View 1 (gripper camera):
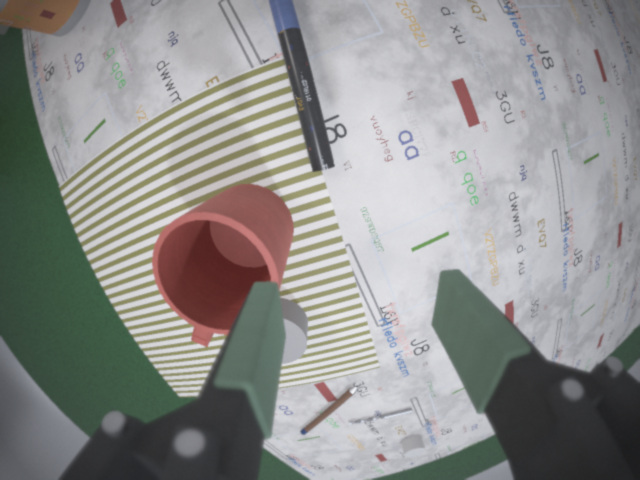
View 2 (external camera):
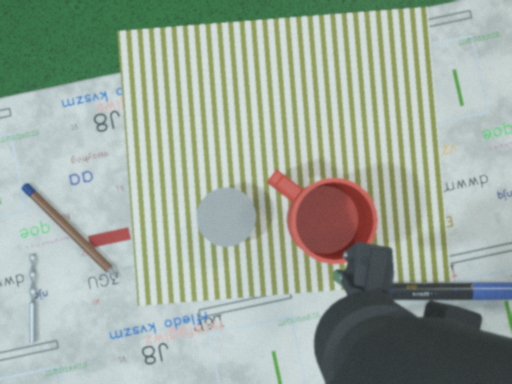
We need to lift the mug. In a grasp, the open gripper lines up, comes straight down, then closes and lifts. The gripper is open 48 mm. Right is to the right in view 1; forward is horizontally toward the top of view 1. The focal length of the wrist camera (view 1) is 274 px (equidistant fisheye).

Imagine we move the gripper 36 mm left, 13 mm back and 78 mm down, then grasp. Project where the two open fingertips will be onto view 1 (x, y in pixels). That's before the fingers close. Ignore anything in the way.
(240, 252) and (321, 248)

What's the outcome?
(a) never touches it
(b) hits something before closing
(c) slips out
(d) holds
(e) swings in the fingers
d

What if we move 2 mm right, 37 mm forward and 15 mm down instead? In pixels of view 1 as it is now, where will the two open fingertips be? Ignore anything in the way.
(289, 179) and (439, 174)

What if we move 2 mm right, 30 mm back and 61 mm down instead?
(302, 292) and (388, 287)

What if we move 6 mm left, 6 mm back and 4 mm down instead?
(268, 318) and (412, 309)

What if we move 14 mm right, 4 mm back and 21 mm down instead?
(326, 287) and (445, 277)

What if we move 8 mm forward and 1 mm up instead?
(280, 291) and (441, 280)

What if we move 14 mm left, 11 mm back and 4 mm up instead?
(240, 344) and (391, 338)

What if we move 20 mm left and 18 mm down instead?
(234, 281) and (365, 275)

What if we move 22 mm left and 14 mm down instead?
(227, 286) and (361, 280)
